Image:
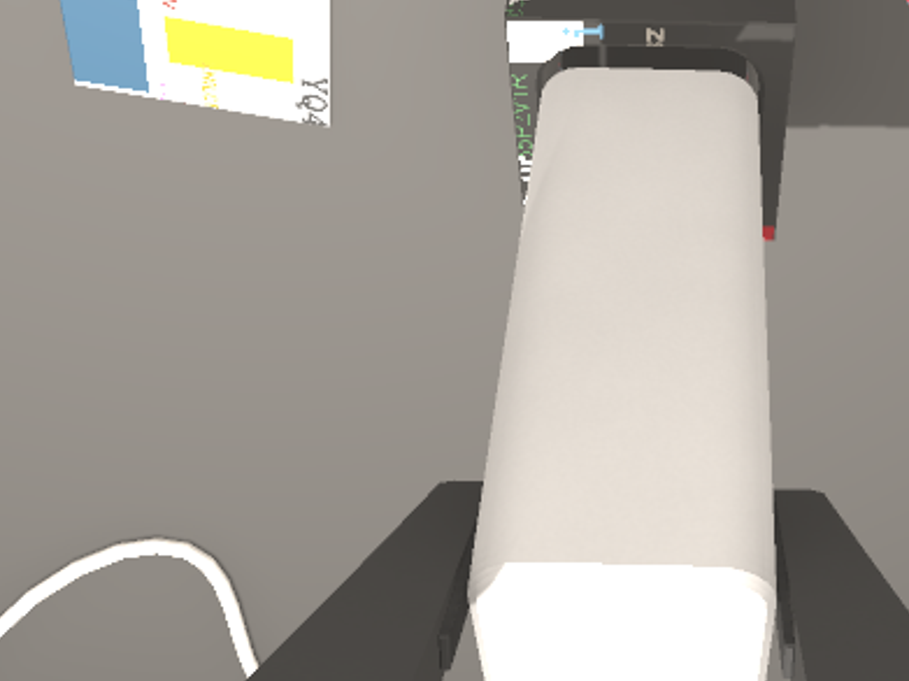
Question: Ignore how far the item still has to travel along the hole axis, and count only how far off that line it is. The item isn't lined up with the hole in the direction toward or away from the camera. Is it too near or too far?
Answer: Too far
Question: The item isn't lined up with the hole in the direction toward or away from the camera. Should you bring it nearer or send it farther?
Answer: Nearer
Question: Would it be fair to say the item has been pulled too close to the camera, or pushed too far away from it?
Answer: pushed
